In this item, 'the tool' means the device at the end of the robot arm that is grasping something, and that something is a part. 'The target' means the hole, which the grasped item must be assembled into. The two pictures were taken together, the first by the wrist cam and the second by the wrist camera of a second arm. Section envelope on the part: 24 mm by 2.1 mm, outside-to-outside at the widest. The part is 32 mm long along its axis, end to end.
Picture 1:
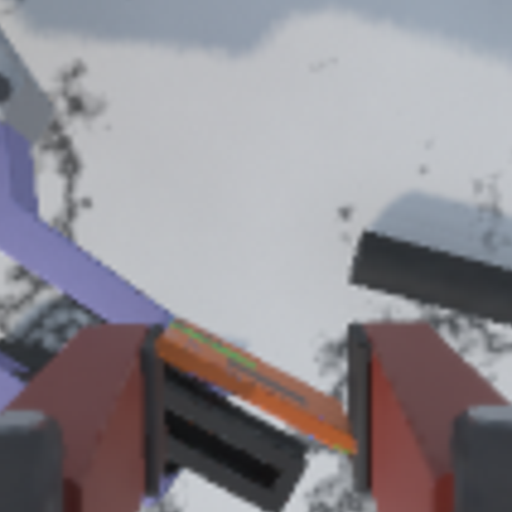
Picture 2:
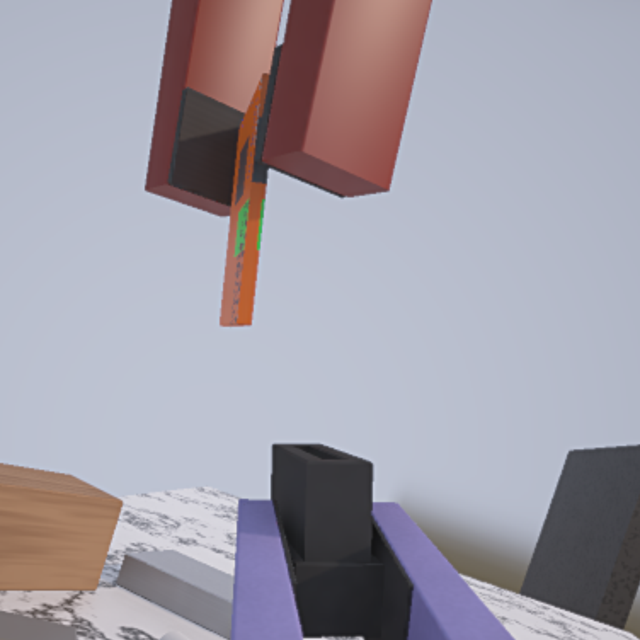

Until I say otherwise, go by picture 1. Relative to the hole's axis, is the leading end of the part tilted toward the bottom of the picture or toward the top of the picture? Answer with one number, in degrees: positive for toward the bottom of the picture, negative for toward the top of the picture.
-2.0
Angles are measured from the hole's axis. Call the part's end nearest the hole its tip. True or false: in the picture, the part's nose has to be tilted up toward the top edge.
False
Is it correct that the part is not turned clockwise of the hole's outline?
Yes
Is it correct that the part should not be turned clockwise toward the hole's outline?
No
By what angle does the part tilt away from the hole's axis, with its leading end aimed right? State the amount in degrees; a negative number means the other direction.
6.4
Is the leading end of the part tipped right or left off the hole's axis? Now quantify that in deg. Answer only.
6.4° right
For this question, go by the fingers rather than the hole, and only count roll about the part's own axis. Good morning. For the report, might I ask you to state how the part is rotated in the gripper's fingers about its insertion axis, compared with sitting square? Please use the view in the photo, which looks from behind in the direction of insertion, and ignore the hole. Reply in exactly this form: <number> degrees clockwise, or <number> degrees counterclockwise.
28.6 degrees clockwise
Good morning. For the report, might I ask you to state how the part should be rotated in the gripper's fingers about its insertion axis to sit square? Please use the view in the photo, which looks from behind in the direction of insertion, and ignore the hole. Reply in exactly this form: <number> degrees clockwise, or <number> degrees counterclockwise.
28.6 degrees counterclockwise
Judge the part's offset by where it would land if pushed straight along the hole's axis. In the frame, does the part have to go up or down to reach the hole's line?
It has to go down in the frame.
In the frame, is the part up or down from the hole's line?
It's up from the line in the frame.
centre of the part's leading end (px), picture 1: [256, 365]
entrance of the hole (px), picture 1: [201, 440]
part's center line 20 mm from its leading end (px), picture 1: [256, 383]
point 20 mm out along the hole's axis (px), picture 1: [212, 459]
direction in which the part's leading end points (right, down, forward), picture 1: [0.00, -0.11, 0.99]
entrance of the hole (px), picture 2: [315, 450]
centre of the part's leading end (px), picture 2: [233, 326]
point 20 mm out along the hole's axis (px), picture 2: [318, 322]
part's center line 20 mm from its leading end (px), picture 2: [247, 189]
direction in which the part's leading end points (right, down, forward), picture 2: [-0.10, 0.98, 0.16]
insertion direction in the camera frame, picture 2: [-0.01, 1.00, 0.08]
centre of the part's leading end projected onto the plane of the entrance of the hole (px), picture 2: [231, 451]
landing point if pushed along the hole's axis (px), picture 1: [241, 356]
